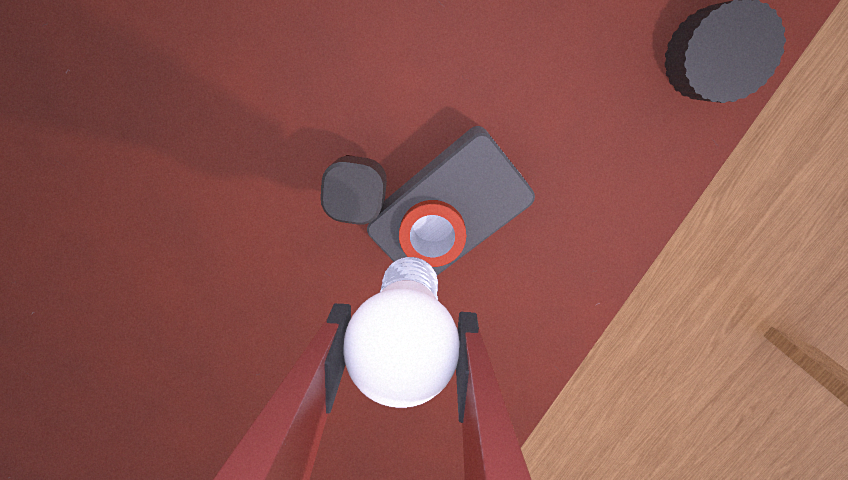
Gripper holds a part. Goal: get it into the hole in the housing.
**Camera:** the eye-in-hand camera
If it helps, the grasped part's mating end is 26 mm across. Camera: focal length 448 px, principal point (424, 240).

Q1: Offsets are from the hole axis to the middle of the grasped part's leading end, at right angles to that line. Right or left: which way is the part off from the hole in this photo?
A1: It's off to the left.
